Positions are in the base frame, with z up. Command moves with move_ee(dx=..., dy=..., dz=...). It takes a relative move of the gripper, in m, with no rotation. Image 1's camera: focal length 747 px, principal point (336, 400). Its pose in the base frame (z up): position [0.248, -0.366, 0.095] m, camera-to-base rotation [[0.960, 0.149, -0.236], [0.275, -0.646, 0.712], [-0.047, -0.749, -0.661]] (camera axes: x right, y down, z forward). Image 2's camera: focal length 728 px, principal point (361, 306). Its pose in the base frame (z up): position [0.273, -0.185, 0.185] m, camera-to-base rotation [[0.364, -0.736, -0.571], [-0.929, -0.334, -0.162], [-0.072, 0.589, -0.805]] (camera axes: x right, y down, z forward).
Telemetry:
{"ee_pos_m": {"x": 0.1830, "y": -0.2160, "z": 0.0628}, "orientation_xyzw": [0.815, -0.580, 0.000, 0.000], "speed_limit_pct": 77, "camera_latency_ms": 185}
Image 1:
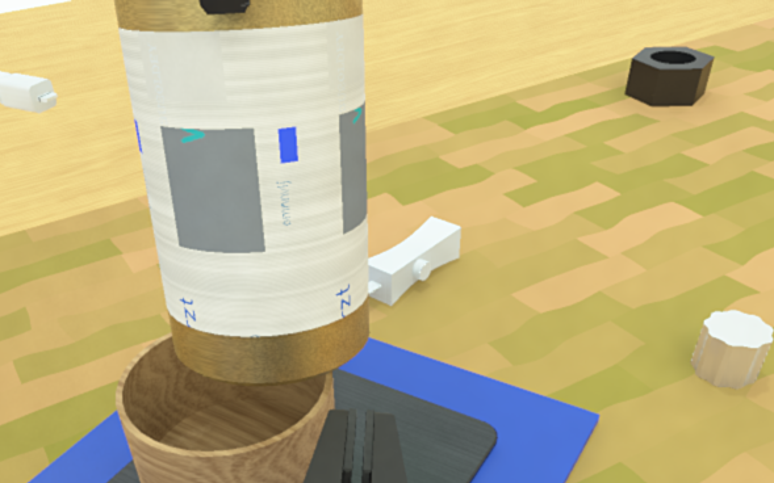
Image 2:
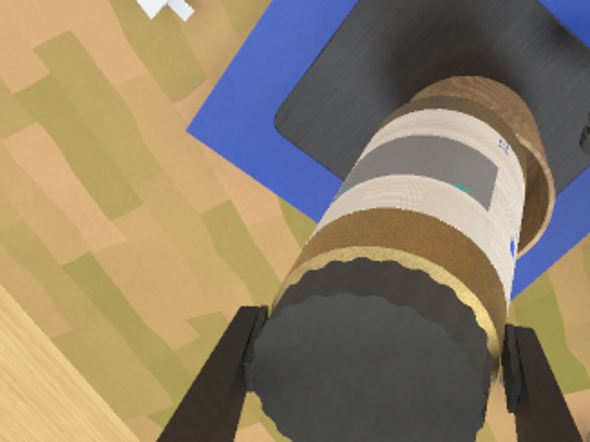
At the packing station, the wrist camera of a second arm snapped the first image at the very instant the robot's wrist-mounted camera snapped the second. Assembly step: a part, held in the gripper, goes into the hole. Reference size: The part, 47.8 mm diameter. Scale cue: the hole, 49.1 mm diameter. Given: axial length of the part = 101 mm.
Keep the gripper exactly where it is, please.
move_ee(dx=0.0000, dy=0.0000, dz=0.0000)
